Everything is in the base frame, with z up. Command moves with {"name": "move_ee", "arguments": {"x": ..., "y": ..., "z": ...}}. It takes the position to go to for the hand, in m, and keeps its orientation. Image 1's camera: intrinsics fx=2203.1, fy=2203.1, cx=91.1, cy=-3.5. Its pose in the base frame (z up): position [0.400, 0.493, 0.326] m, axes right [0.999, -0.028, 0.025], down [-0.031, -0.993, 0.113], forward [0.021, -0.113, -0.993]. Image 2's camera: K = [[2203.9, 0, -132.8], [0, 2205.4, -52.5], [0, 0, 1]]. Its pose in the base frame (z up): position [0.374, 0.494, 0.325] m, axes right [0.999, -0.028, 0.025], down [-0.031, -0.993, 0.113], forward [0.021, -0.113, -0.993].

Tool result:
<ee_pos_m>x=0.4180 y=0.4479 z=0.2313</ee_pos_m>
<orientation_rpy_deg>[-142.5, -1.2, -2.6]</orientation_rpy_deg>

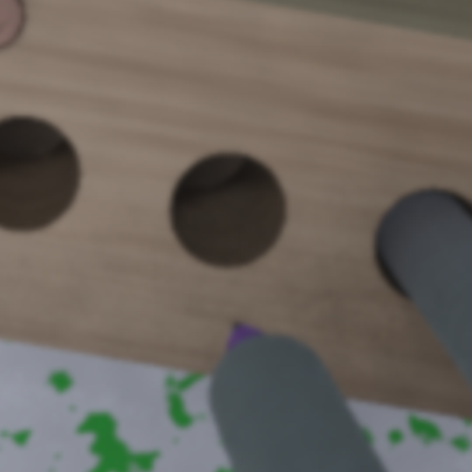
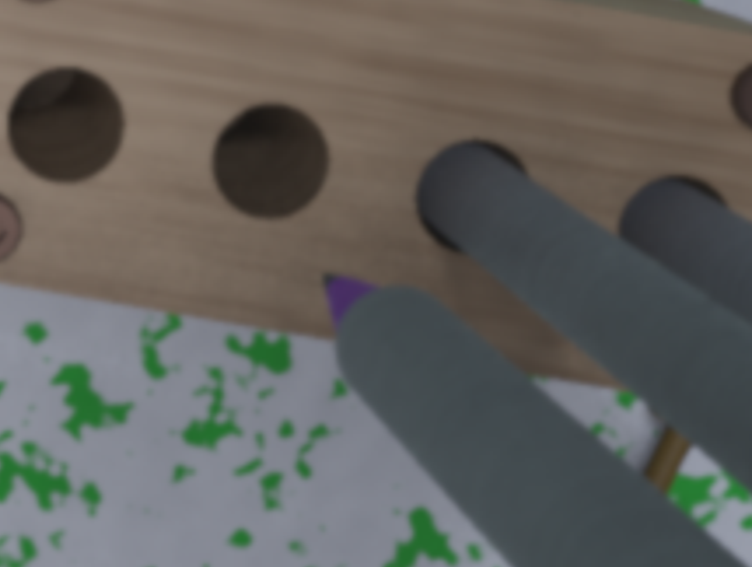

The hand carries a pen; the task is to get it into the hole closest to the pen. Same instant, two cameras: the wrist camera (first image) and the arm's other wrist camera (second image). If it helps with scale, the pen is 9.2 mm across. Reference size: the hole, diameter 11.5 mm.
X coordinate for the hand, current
0.4180

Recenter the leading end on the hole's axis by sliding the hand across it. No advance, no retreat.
{"name": "move_ee", "arguments": {"x": 0.4200, "y": 0.4507, "z": 0.2313}}

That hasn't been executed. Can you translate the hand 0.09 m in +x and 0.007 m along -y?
{"name": "move_ee", "arguments": {"x": 0.5080, "y": 0.4409, "z": 0.2313}}
